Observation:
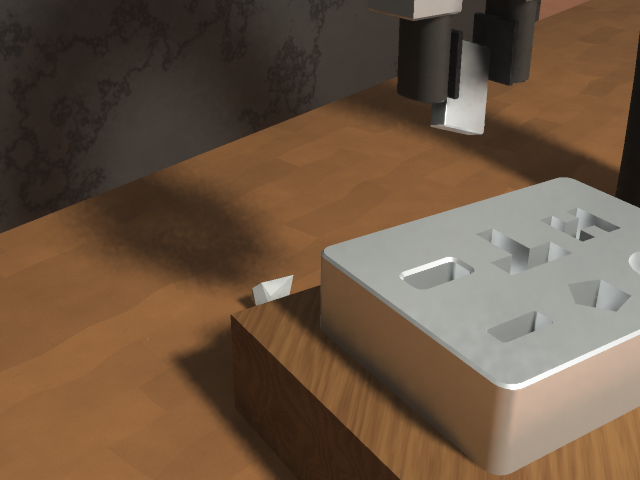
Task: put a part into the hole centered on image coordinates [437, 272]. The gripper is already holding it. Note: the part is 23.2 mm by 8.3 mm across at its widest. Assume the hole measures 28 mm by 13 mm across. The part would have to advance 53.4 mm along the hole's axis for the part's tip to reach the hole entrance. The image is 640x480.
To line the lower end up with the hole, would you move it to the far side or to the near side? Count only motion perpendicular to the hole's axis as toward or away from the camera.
near side
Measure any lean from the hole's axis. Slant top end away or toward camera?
toward
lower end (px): (456, 130)
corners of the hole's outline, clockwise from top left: (400, 275), (452, 257), (473, 270), (420, 289)
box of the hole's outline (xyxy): [400, 257, 473, 289]
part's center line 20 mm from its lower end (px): (461, 81)
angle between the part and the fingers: 27°
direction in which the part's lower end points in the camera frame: [-0.09, 1.00, 0.00]
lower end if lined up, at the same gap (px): (447, 150)
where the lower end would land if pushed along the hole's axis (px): (446, 248)
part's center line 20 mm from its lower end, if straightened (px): (461, 82)
